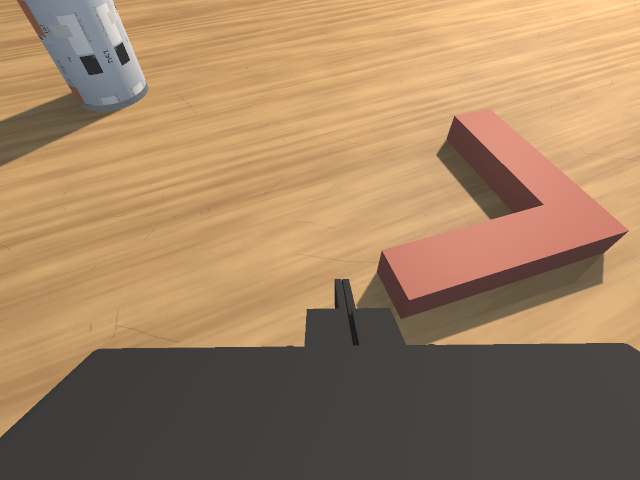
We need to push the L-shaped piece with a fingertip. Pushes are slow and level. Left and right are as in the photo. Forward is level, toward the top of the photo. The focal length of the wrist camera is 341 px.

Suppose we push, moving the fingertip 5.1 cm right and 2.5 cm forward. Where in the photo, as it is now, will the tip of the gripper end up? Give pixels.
(446, 245)

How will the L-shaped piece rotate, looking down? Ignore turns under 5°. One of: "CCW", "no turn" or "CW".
no turn
